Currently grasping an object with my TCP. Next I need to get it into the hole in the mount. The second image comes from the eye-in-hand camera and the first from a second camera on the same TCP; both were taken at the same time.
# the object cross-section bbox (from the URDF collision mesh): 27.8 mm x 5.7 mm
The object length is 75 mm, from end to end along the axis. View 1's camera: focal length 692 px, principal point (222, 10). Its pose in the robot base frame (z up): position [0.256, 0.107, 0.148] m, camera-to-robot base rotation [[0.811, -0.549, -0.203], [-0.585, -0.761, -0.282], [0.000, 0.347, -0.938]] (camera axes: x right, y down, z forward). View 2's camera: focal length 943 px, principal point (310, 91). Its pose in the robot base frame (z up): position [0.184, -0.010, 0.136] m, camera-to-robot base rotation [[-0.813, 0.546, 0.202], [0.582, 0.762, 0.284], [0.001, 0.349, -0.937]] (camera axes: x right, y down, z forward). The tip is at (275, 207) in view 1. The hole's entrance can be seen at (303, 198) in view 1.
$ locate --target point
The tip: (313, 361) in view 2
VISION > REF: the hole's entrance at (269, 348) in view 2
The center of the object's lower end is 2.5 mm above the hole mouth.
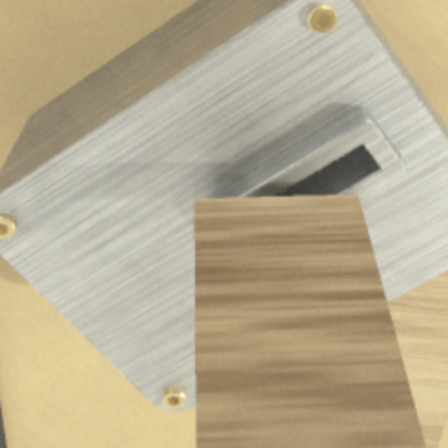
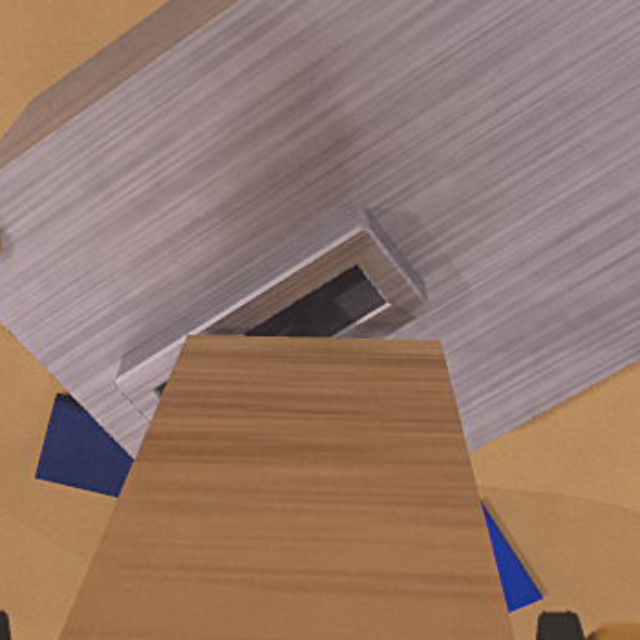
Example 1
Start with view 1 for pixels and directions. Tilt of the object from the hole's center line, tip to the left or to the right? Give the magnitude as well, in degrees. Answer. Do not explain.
0°
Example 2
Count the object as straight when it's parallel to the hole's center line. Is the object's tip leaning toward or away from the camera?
It's leaning toward the camera.
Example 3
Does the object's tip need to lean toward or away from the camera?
It needs to lean away from the camera.
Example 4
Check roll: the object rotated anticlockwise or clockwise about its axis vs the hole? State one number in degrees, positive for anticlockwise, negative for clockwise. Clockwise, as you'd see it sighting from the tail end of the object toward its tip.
-36
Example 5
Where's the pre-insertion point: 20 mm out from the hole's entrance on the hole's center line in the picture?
(317, 279)
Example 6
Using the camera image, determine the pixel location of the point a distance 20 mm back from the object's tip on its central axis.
(289, 313)
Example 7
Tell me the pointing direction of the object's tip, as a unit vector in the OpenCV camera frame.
[-0.04, -0.54, 0.84]
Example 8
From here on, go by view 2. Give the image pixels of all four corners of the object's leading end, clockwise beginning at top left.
(187, 334), (440, 339), (439, 388), (188, 383)
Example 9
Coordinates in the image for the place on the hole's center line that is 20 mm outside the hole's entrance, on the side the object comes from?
(260, 478)
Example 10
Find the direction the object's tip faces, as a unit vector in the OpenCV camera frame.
[0.04, -0.14, 0.99]
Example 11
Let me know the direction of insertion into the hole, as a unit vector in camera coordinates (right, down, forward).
[0.00, -0.35, 0.94]
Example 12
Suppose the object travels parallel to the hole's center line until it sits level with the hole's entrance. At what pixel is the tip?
(313, 347)
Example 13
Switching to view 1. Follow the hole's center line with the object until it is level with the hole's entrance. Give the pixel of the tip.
(274, 198)
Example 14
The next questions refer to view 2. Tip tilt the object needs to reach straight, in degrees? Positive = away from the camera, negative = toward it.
-12°
